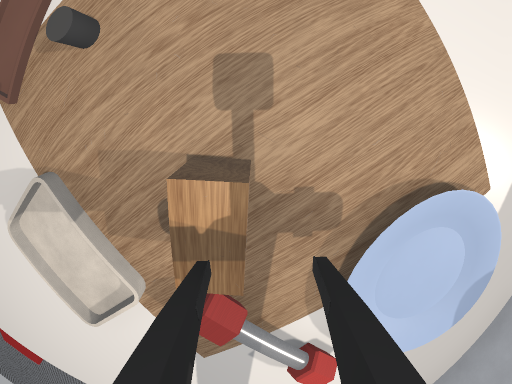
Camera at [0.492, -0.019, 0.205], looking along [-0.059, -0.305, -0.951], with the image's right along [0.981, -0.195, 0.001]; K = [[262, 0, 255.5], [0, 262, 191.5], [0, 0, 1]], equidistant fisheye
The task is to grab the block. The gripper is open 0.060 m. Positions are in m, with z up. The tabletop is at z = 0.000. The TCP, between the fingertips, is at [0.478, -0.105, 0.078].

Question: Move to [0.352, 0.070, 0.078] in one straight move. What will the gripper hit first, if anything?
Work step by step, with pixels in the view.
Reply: Path of the gripper's tip: [261, 266] to [20, 44]
Height above the table: 0.078 m to 0.078 m
Nothing is in the way.
Answer: Nothing
